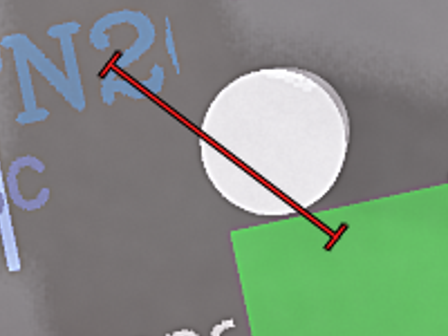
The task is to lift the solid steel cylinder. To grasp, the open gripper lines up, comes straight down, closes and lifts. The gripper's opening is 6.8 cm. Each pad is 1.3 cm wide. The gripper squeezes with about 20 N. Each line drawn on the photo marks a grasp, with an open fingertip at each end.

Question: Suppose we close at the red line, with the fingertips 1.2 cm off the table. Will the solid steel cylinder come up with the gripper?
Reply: Yes.
